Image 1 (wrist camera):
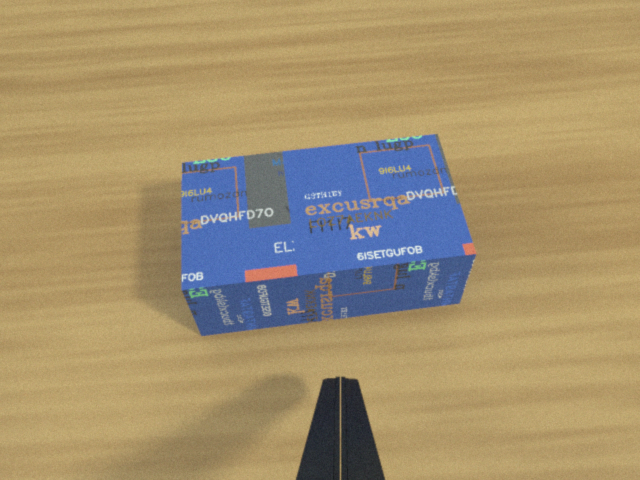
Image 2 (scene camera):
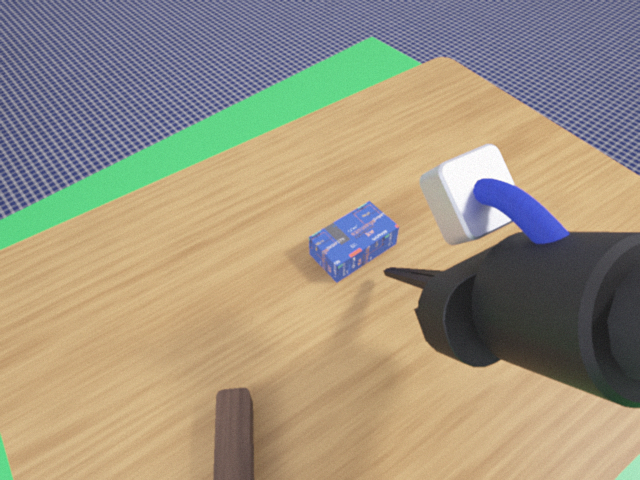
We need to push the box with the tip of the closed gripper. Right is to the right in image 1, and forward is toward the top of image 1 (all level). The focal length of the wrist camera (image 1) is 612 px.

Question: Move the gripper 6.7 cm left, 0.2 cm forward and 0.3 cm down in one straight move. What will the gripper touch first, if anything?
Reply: Nothing
